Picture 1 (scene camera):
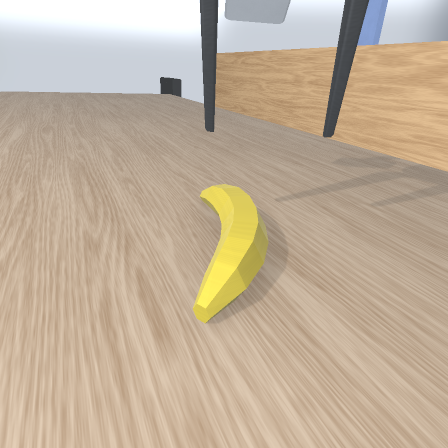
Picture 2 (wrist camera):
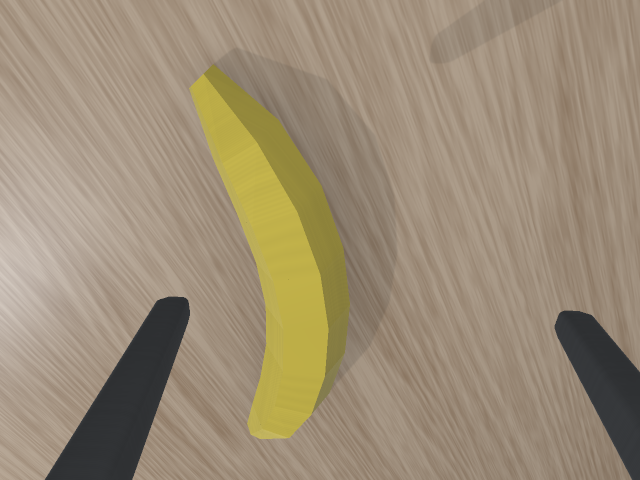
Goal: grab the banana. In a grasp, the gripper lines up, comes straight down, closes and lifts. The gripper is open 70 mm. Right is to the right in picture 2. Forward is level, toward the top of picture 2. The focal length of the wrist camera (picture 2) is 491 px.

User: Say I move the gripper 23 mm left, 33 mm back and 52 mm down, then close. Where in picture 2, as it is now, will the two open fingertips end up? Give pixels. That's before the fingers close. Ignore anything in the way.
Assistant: (171, 284) and (392, 292)

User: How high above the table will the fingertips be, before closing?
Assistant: 8 mm

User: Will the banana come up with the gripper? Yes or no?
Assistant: Yes

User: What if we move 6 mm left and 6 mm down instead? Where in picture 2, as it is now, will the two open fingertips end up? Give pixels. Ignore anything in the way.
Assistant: (166, 289) and (515, 301)

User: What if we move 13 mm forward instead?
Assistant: (179, 249) and (575, 263)
